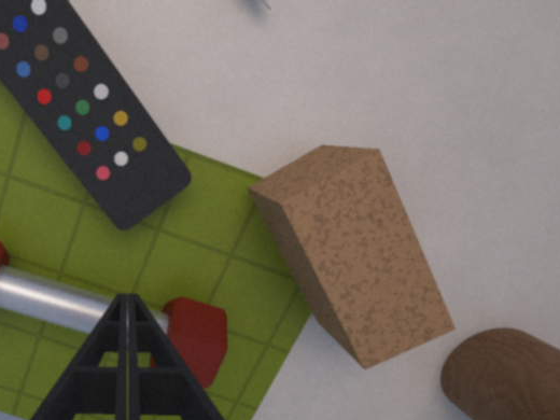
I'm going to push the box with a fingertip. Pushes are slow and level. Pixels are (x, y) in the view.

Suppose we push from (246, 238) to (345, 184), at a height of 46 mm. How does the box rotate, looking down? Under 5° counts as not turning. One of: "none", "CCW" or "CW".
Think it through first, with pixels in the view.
In the view, it goes mostly right.
The center of mass is at (342, 252). Projected to the push's height, it's at (362, 263).
The push's line passes above the center of mass.
Pushing right, above the center of mass, turns it clockwise.
Answer: CW
